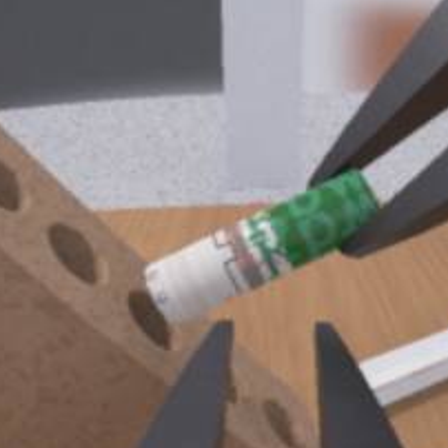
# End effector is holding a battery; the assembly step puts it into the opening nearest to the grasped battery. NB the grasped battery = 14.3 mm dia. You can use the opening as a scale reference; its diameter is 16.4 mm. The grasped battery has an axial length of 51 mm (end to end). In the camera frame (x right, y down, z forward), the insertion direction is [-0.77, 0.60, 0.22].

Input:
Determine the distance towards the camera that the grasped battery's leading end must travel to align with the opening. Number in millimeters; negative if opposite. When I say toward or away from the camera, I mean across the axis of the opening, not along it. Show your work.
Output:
Tip at (159, 297), opening at (155, 319)
Gap along the axis ≈ 6.2 mm
Pushed straight in, it lands at (140, 314)
Its miss has a component of 7.9 px towards the camera
Scale that way ≈ 1.96 px/mm
Offset = 7.9 / 1.96 = 4.0 mm
So: -4.0

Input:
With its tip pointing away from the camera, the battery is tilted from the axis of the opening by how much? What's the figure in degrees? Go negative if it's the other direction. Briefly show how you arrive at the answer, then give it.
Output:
If it were straight, the battery would be seen about 66° from end-on
It's seen about 78° from end-on
Its rear end leans 78 - 66 = 12° away from the camera, so its tip points towards the camera
So: -12
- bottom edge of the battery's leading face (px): (174, 326)
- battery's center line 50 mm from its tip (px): (369, 198)
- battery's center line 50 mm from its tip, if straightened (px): (342, 146)
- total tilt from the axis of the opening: 18 degrees
